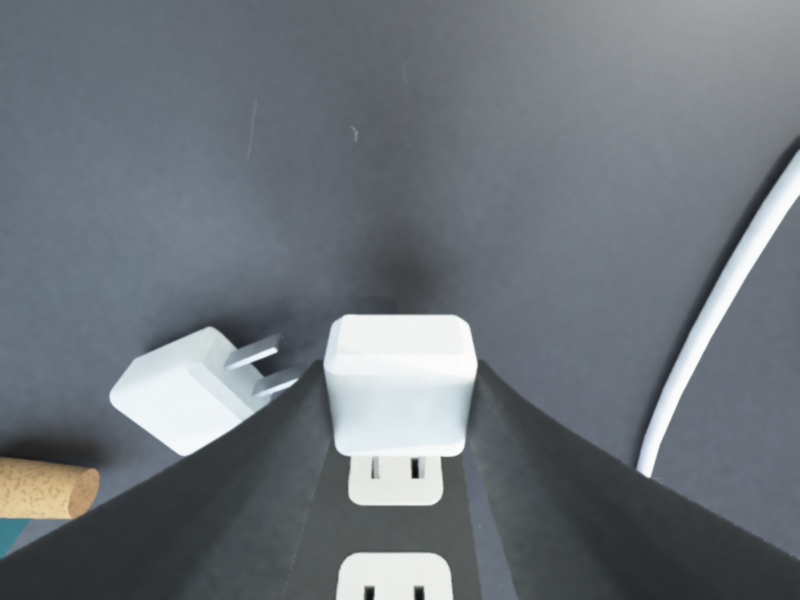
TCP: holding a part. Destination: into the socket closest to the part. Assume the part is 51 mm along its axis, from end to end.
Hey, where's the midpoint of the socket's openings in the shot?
(395, 468)

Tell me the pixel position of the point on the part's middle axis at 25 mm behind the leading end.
(399, 413)

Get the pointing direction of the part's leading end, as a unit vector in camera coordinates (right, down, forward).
[-0.01, 0.81, 0.59]

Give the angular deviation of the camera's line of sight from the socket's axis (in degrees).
32

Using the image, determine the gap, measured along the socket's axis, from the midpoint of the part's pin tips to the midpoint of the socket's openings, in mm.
12.5

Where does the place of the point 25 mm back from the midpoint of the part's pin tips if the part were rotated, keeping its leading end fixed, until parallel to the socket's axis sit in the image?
(399, 413)

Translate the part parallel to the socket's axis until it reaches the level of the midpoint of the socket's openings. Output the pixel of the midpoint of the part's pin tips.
(399, 492)

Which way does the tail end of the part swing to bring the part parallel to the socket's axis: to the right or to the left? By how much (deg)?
0 deg

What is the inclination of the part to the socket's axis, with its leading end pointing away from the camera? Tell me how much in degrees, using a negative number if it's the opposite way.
0

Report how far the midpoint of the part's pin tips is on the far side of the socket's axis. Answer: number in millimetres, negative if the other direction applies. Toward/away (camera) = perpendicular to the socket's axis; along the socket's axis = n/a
-8.2

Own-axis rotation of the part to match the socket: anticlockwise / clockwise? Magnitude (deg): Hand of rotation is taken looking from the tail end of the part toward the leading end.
0 deg

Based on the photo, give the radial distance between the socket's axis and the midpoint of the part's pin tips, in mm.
8.3
